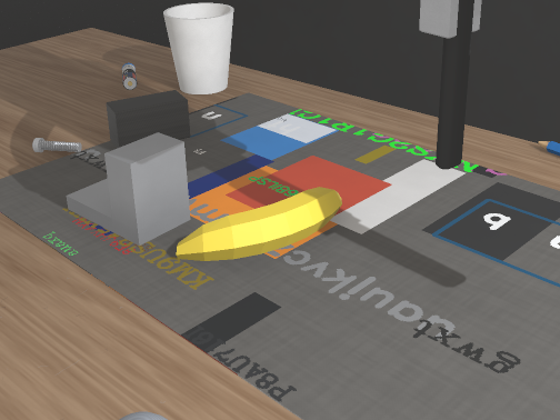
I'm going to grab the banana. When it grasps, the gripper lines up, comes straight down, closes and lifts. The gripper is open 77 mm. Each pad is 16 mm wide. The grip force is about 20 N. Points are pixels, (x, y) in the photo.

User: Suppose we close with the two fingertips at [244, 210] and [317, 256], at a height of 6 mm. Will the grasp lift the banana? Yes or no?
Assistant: Yes
